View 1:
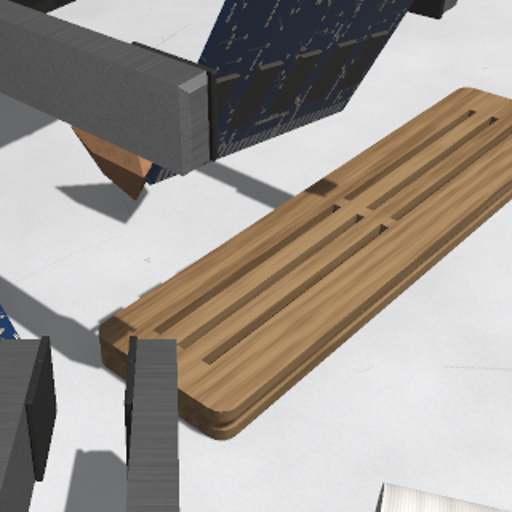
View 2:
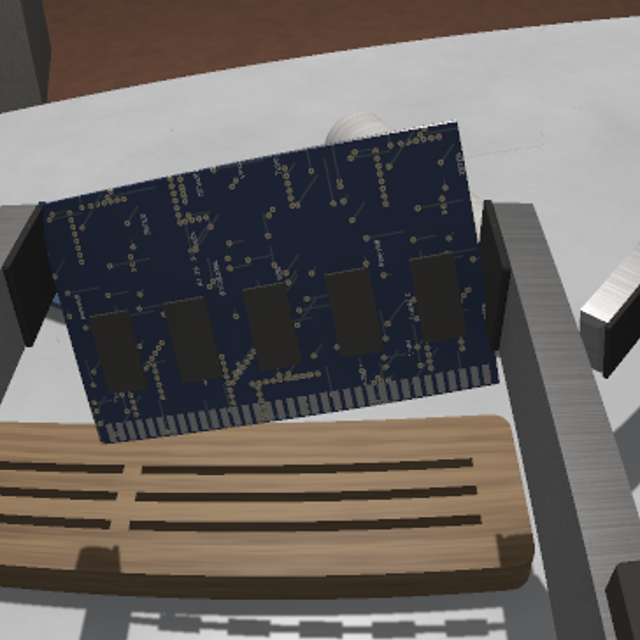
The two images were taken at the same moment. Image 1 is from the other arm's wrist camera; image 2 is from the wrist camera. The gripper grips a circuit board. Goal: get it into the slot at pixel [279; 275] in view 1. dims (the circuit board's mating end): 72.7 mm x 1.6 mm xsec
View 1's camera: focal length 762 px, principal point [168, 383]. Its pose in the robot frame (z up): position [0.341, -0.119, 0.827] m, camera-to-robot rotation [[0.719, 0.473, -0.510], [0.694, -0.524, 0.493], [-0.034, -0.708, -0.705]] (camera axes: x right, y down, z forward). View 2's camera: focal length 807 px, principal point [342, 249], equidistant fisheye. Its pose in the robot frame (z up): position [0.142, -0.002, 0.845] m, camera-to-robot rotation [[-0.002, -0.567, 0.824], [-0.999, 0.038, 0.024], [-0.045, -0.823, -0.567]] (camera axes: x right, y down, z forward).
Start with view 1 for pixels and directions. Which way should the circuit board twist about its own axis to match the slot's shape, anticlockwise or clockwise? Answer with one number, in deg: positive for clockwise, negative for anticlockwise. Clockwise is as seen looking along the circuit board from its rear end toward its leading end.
0
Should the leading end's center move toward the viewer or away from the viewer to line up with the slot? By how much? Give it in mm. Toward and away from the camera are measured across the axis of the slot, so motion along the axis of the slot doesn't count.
Toward, 4.4 mm
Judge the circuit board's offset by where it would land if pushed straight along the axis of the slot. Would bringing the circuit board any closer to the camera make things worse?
No
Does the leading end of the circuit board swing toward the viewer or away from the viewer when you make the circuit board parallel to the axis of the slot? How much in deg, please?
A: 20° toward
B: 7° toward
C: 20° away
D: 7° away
B
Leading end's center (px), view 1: [255, 141]
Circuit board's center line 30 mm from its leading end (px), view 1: [322, 24]
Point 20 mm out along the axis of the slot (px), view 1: [284, 207]
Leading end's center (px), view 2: [292, 417]
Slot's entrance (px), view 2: [303, 497]
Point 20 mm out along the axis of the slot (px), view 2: [295, 434]
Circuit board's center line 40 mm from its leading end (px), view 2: [242, 193]
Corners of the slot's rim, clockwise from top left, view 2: [138, 492], [473, 485], [475, 494], [136, 501]
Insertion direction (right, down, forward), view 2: [0.04, 0.82, 0.57]
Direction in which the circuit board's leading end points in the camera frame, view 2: [0.19, 0.96, 0.19]
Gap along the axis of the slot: 34.1 mm
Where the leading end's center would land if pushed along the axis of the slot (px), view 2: [307, 530]
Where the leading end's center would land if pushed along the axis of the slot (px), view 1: [249, 263]
